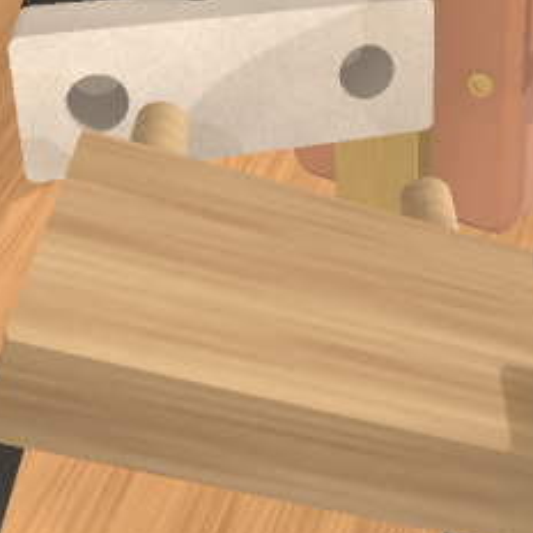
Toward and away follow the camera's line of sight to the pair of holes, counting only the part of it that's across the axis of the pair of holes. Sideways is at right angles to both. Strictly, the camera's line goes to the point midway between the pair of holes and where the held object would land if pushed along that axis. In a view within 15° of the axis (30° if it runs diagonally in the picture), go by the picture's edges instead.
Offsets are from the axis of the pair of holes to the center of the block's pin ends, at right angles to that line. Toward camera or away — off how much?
11 mm away from the camera.
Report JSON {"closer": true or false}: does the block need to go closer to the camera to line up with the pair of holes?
{"closer": true}
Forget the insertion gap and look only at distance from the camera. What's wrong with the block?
Too far from the camera.
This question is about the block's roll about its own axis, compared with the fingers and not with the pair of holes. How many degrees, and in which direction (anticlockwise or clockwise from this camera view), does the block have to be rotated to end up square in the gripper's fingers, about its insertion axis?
20°, anticlockwise
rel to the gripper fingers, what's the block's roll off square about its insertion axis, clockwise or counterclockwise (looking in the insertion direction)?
clockwise
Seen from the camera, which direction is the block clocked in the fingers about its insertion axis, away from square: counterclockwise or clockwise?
clockwise
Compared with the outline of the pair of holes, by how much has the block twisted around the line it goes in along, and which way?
Clockwise, 20°.
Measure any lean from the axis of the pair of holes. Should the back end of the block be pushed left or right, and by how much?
Right, 17°
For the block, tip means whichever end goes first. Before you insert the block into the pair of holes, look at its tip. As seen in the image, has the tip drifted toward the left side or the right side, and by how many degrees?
The right side, 17 degrees
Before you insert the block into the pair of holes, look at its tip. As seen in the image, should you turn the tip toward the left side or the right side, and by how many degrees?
The left side, 17 degrees
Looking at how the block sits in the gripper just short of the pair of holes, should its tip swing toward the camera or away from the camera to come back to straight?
Its tip should swing 7° away from the camera.
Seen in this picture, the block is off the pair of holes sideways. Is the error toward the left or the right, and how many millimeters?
Toward the right, 3 mm
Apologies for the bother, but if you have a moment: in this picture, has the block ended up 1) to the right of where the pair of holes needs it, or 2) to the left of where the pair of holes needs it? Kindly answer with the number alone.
1
